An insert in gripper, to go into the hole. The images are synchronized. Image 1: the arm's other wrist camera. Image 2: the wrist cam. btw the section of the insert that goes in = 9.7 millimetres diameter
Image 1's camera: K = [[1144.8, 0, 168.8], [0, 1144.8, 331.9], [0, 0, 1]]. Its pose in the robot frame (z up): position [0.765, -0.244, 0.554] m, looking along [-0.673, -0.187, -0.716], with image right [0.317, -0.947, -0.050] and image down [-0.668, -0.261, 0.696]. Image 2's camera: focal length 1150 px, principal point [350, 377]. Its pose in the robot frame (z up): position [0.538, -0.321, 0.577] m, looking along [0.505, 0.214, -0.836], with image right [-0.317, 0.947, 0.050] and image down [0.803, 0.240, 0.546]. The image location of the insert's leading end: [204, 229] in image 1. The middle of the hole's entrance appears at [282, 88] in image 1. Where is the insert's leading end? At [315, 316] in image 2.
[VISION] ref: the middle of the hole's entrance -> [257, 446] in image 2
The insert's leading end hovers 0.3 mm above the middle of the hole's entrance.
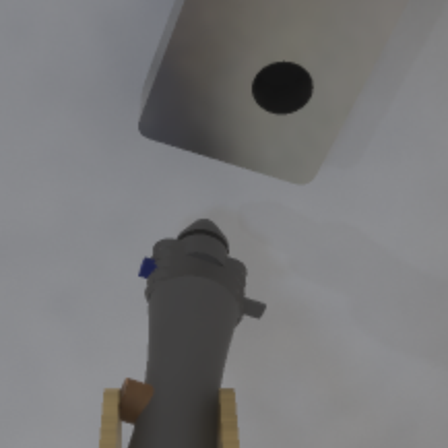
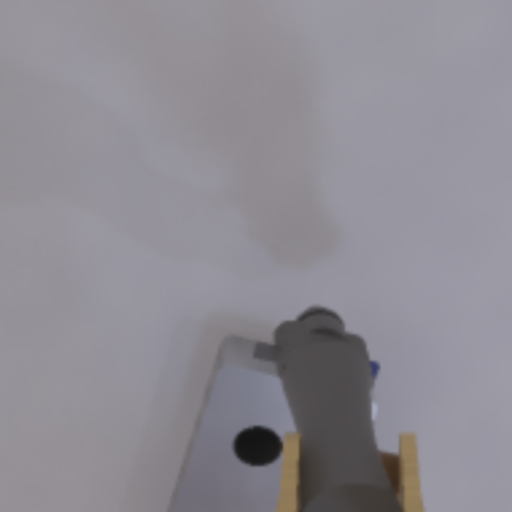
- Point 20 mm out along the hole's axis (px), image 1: [285, 160]
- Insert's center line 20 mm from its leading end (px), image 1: [194, 303]

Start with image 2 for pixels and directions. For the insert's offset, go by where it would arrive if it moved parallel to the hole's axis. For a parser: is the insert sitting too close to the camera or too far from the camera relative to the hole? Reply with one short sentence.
It is too close to the camera.

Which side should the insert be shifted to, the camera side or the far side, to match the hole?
The far side, 30.0 mm.
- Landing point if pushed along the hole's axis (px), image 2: [315, 316]

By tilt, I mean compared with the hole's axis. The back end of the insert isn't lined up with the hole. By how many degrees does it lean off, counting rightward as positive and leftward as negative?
+3°

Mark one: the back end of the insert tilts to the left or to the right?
right
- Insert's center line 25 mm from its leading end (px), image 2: [328, 390]
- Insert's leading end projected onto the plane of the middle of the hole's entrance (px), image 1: [204, 228]

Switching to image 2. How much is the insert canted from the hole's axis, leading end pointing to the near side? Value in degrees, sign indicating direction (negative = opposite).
0
